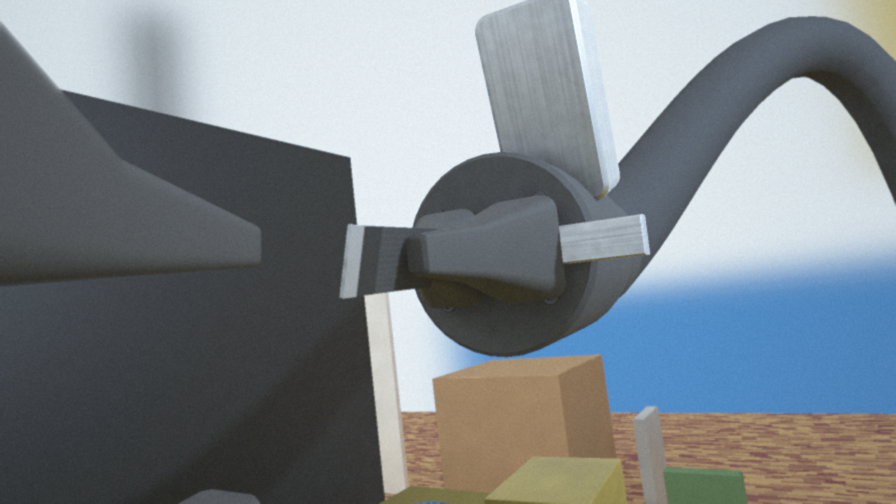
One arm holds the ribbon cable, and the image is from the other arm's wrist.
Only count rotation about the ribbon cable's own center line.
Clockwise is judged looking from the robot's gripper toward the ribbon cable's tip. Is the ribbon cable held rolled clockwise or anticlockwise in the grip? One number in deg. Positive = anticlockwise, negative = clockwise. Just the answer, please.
16

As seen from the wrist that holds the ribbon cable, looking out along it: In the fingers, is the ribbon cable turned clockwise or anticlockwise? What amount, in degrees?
Anticlockwise, 16 deg

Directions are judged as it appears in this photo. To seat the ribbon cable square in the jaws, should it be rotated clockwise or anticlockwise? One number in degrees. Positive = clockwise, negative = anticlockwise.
-16

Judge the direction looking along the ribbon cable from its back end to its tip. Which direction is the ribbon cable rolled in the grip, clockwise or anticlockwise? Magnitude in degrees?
Anticlockwise, 16 deg
